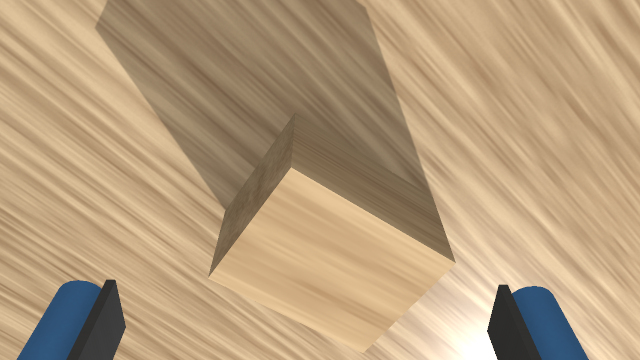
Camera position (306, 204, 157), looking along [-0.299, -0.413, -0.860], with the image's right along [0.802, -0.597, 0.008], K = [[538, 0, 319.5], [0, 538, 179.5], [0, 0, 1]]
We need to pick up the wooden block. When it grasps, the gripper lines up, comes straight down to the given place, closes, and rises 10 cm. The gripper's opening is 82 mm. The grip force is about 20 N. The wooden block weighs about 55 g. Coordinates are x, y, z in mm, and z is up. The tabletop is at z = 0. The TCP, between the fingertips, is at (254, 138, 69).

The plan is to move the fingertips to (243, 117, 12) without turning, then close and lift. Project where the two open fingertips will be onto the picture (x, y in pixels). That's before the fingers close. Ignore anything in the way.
(195, 234) and (441, 238)

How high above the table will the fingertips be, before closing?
12 mm

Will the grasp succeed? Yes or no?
Yes

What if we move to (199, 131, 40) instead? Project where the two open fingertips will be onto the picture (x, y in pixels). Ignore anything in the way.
(41, 330) and (312, 333)

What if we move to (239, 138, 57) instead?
(93, 296) and (423, 300)
